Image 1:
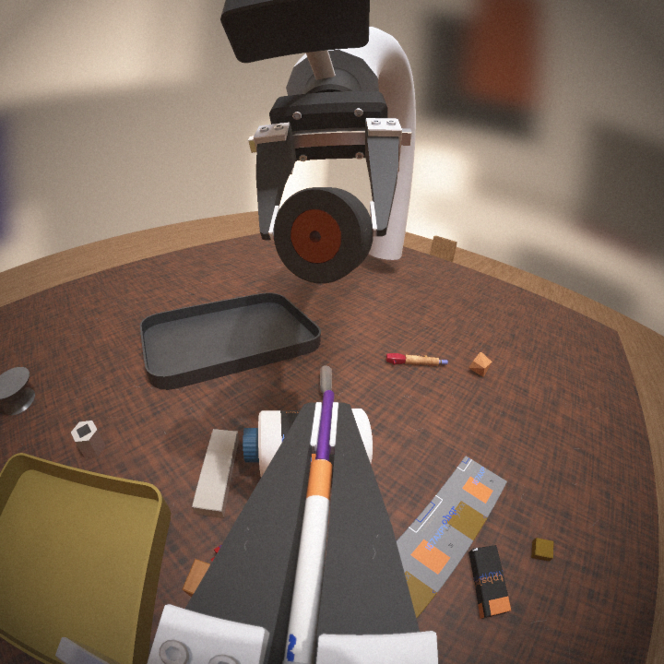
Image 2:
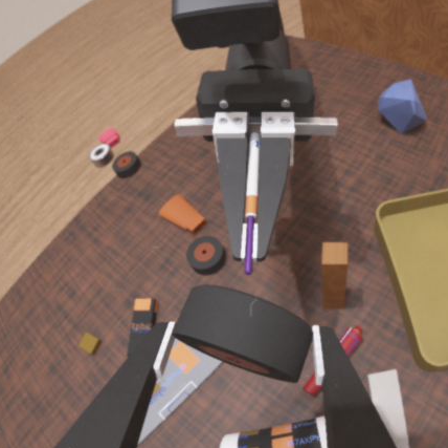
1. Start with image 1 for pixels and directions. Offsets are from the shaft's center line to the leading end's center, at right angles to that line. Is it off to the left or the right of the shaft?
left
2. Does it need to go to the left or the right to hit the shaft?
right
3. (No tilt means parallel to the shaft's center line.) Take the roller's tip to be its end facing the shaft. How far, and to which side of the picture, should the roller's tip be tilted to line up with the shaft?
18° to the right
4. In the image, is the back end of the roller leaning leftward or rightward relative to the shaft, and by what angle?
Rightward, 18°
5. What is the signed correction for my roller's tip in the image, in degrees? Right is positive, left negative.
18°
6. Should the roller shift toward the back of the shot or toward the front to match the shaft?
Toward the back
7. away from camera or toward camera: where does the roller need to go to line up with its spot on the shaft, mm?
away from camera, 40.9 mm
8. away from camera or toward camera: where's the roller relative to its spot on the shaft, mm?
toward camera, 40.9 mm
